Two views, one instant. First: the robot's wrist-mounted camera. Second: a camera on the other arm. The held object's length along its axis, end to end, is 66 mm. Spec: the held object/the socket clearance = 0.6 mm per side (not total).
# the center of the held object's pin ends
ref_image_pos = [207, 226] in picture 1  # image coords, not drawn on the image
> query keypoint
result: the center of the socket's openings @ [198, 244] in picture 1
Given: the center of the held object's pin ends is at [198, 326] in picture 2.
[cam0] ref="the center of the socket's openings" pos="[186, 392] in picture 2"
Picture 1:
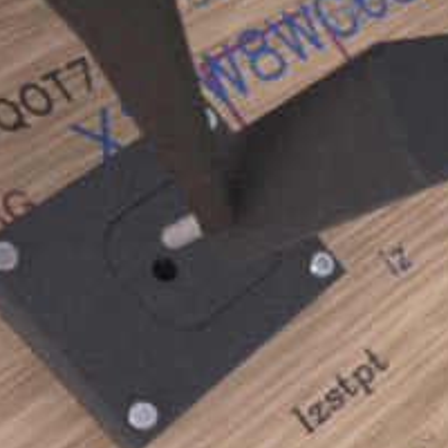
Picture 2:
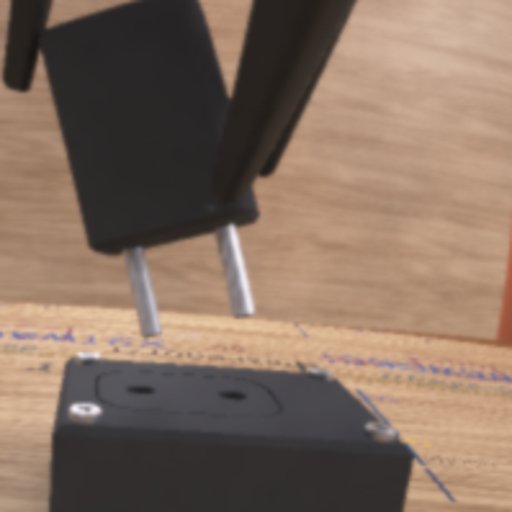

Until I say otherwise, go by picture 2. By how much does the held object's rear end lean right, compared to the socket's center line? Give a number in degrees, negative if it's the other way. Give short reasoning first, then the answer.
Tip at [198, 326]
50 mm back along its center line: [140, 90]
If it were straight, that would be at [213, 74]
The difference has a component of 74.4 px left
At about 5.1 px/mm, that's 74.4 / 5.1 = 14.6 mm
Its rear end leans asin(14.6 / 50) = 17° that way, so its tip points right
=> -17

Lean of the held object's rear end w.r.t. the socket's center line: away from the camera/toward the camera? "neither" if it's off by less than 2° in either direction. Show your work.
If it were straight, the held object would be seen about 80° from end-on
It's seen about 91° from end-on
Its rear end leans 91 - 80 = 11° away from the camera, so its tip points toward the camera
=> away

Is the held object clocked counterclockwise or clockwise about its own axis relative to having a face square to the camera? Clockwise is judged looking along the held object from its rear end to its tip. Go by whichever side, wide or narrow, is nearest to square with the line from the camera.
clockwise

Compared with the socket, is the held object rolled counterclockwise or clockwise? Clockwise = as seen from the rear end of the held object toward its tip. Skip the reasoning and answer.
clockwise

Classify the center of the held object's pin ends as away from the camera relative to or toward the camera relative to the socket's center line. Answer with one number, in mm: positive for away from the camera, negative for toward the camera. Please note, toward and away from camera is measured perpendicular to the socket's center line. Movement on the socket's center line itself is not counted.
-0.1

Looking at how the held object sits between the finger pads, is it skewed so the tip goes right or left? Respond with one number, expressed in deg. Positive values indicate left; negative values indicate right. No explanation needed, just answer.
-35
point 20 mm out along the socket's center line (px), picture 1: [219, 214]
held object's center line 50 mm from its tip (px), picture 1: [380, 139]
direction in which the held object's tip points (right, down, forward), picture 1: [-0.67, 0.15, 0.72]
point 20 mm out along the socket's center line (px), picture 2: [194, 294]
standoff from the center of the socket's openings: 13.7 mm
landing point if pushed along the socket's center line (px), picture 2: [192, 392]
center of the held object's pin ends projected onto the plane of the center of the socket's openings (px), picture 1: [193, 246]

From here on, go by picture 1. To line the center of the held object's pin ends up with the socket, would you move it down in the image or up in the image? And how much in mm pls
up, 0.6 mm

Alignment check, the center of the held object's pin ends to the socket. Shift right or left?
right
